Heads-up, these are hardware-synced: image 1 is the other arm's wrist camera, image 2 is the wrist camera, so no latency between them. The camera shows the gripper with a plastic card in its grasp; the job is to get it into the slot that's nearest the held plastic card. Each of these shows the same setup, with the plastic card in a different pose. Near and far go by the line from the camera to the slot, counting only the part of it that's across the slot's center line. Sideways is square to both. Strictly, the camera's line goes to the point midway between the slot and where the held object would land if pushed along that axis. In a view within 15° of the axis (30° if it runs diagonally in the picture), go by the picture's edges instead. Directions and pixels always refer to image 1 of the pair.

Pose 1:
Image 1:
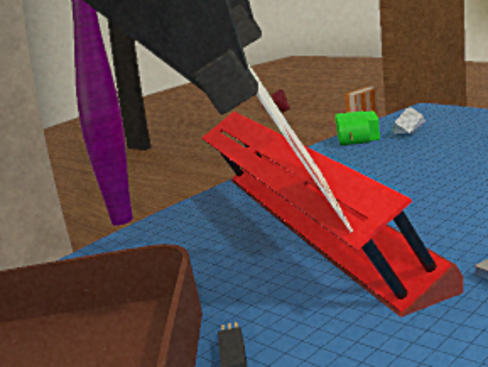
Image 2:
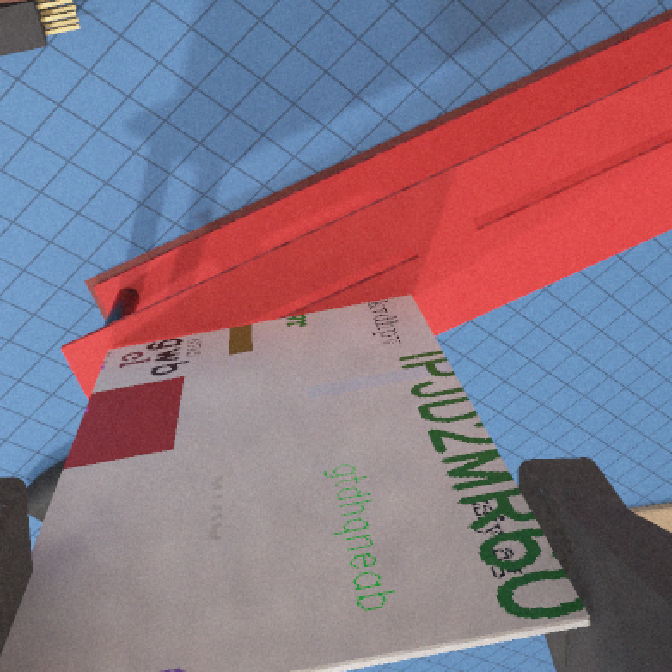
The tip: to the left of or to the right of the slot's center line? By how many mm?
Right, 0.6 mm
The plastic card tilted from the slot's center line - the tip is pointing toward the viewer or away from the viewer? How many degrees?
0 degrees
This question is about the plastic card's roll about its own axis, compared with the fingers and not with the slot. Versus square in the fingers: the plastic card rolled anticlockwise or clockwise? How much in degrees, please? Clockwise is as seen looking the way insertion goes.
Anticlockwise, 9 degrees
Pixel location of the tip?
(334, 200)
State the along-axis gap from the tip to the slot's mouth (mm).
0.4 mm

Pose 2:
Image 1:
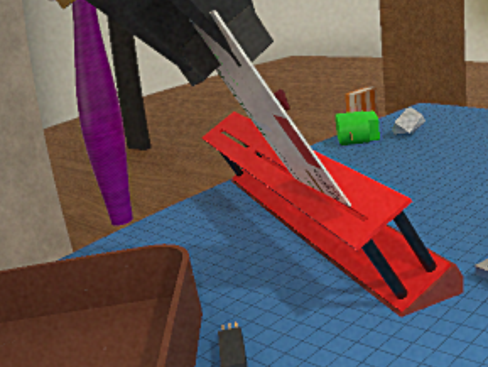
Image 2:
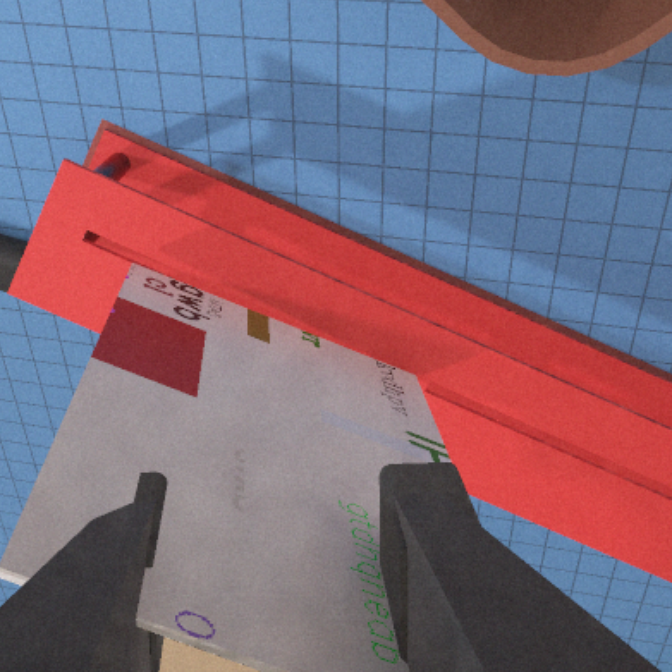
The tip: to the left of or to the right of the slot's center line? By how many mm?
Left, 1.9 mm
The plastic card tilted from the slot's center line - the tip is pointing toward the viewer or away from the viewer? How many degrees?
Toward, 2 degrees
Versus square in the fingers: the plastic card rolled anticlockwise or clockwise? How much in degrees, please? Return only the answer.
Clockwise, 24 degrees
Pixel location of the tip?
(320, 190)
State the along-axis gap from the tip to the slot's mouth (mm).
1.4 mm

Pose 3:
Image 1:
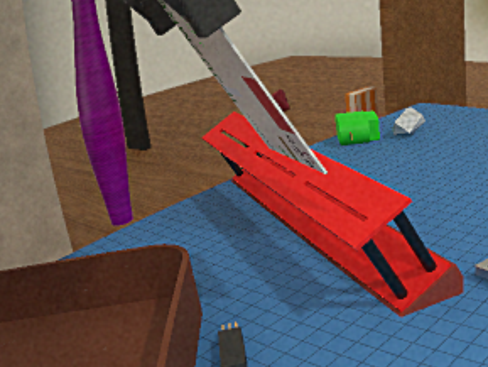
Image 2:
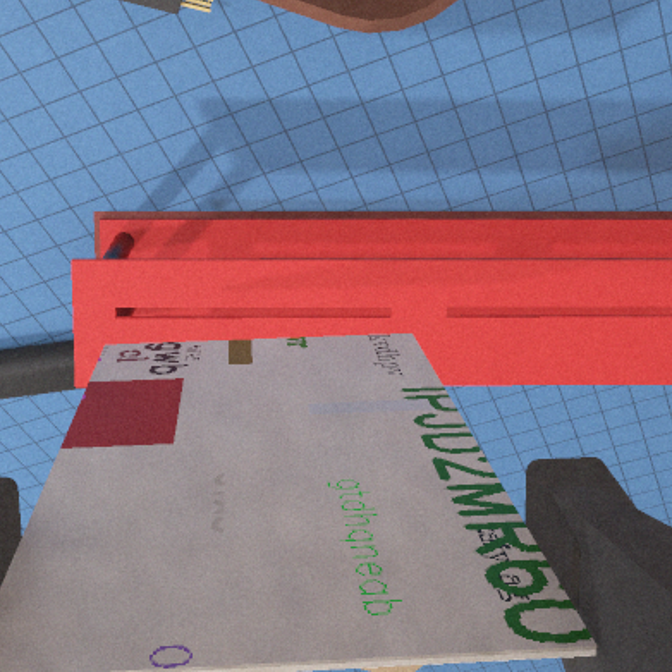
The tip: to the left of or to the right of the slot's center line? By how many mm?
Left, 3.0 mm
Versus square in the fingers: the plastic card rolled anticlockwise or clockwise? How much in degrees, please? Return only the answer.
0 degrees
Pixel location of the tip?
(295, 159)
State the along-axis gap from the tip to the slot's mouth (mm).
22.9 mm
